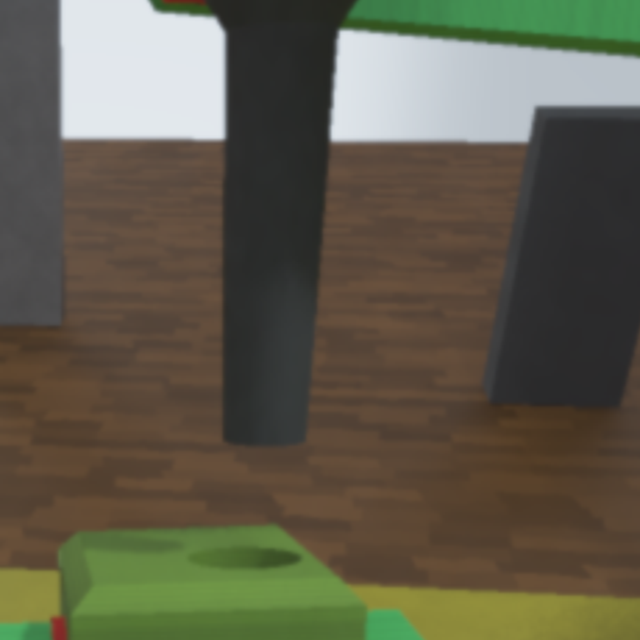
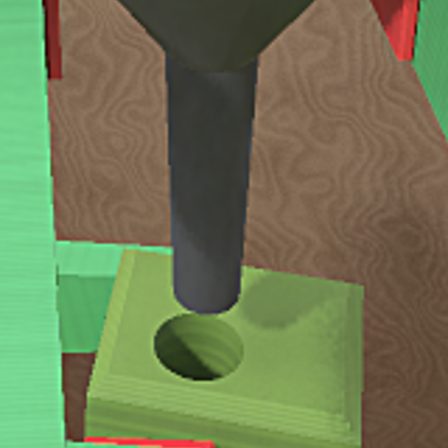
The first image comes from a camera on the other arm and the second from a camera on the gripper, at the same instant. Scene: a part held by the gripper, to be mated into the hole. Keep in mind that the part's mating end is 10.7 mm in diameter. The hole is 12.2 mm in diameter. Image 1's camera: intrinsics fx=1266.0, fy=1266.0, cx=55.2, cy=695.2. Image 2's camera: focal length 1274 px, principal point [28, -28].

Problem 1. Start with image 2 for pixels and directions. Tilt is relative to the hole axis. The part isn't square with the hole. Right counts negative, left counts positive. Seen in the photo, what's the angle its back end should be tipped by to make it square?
-3°
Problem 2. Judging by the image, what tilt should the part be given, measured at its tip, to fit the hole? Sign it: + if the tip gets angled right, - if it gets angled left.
-3°
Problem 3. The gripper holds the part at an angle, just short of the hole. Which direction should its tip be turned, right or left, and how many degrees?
Left, 3 degrees
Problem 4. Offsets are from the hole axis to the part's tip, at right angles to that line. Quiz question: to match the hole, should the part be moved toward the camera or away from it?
Away from it
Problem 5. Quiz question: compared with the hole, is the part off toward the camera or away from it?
Toward it
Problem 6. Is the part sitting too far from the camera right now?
No
